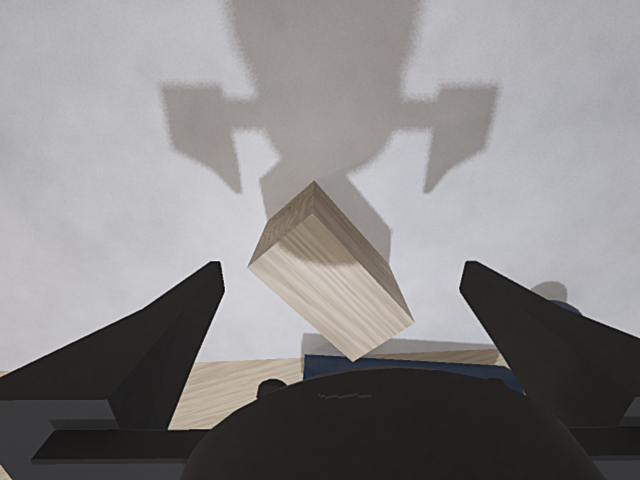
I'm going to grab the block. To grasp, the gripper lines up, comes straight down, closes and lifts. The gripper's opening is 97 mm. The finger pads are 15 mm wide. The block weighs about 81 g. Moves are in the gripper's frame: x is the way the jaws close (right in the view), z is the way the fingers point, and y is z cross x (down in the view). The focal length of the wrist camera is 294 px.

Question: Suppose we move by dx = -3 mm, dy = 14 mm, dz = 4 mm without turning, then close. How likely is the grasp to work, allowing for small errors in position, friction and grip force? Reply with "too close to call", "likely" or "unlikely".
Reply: too close to call
